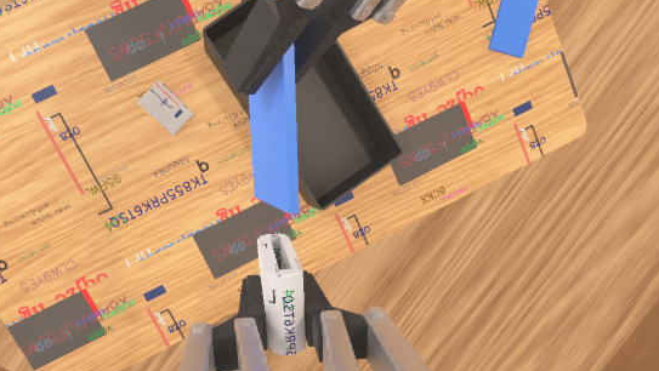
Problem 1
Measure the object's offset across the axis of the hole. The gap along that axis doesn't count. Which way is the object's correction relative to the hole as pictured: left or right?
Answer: Right

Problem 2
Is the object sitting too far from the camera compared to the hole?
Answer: Yes
